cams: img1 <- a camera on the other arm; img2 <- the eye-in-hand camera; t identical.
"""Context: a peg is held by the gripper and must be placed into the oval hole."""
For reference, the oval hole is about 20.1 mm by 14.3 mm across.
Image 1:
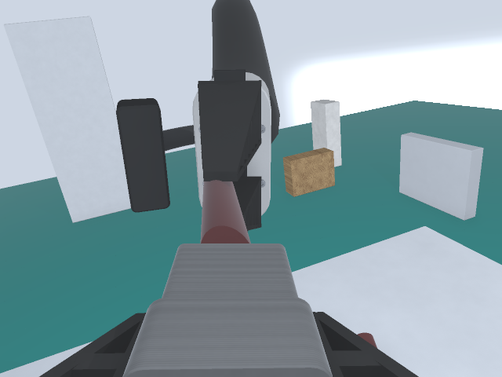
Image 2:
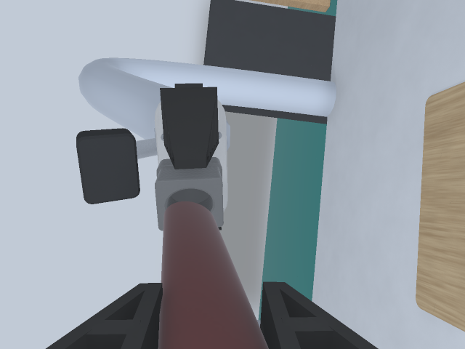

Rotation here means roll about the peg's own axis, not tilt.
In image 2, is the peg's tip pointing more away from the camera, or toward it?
away

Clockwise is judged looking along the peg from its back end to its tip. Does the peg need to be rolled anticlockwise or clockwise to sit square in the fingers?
anticlockwise

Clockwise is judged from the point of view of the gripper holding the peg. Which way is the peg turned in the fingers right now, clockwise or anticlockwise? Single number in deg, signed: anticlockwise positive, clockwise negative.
-22
